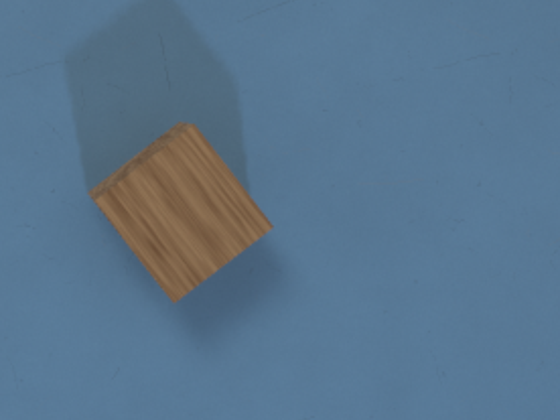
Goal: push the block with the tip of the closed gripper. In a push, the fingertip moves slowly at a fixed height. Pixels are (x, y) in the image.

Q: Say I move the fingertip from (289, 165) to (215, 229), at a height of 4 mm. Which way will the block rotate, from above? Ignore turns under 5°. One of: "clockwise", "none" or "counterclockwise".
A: clockwise
